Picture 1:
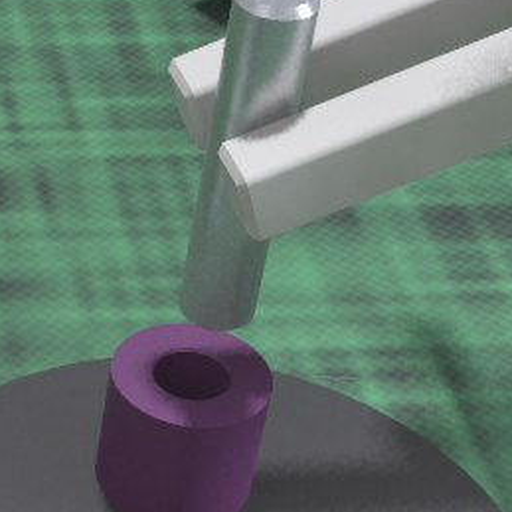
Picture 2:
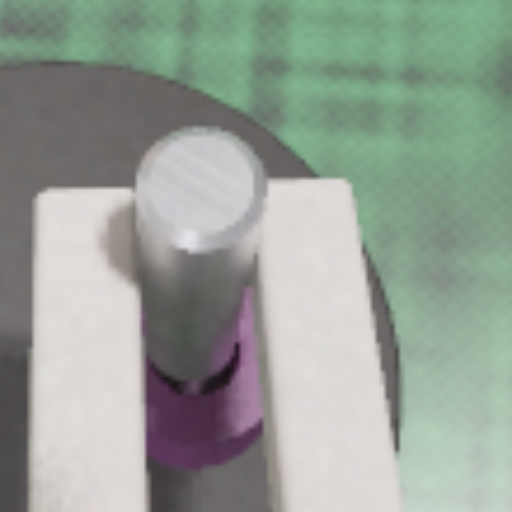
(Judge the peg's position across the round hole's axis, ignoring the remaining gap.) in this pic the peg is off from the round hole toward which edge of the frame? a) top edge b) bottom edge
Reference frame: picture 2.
b

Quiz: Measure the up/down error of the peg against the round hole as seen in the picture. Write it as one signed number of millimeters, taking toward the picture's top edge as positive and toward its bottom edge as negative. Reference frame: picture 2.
-1.2 mm

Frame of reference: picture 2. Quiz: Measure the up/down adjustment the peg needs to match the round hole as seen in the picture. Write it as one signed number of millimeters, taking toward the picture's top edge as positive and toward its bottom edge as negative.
+1.2 mm

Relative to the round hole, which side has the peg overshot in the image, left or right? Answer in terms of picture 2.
Left

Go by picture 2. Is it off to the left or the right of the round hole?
left
